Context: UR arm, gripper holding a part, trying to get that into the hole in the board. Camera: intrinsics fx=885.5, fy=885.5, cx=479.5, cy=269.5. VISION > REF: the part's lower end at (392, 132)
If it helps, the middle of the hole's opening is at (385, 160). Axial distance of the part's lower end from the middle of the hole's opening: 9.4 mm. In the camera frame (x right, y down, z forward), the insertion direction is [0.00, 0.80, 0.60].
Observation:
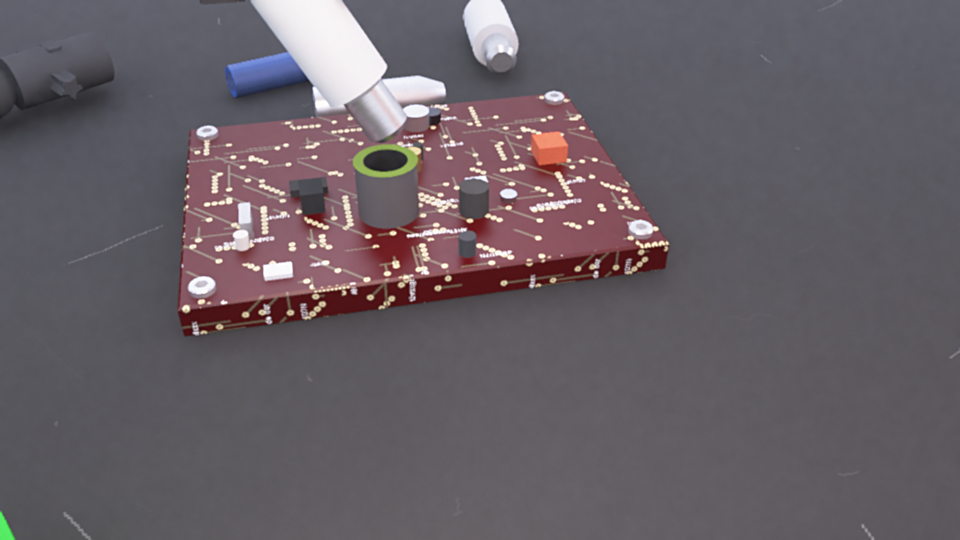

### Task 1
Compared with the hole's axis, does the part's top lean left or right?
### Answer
Left
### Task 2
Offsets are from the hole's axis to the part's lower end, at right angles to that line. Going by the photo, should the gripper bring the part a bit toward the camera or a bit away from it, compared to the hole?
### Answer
A bit away from the camera, 3 mm.
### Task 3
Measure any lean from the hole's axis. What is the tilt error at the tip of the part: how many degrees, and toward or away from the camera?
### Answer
8° toward the camera
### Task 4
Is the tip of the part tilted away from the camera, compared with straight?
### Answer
No
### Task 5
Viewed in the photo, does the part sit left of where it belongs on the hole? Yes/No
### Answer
No
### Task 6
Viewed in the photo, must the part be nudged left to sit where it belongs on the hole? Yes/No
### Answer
Yes
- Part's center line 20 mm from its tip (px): (342, 63)
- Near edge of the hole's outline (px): (386, 172)
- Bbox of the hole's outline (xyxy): [362, 149, 408, 172]
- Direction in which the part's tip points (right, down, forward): [0.52, 0.71, 0.47]
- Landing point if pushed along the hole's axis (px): (394, 166)
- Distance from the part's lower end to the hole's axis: 4 mm
